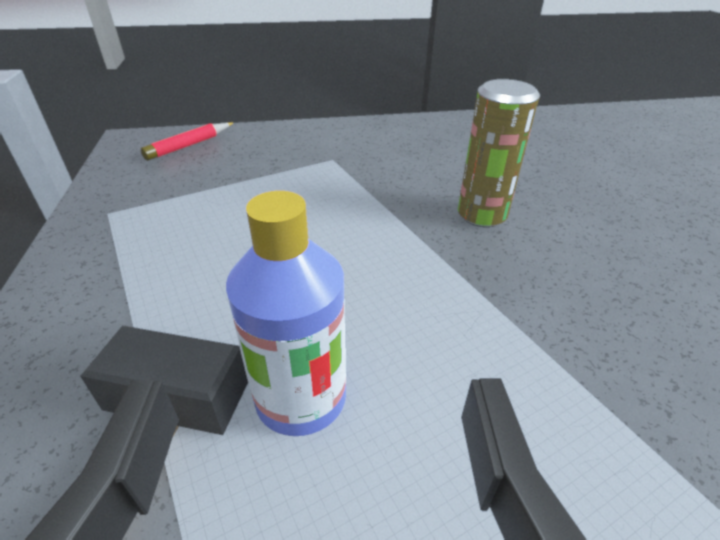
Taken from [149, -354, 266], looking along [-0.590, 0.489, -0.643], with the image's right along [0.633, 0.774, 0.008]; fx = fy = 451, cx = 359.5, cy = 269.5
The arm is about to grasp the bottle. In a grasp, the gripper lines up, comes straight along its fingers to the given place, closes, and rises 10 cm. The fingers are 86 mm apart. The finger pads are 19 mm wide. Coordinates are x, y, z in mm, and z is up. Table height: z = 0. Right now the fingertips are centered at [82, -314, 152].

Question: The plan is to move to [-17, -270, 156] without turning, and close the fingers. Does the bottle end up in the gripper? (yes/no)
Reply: yes

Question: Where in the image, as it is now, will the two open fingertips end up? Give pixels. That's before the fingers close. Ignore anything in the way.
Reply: [179, 199] and [364, 199]
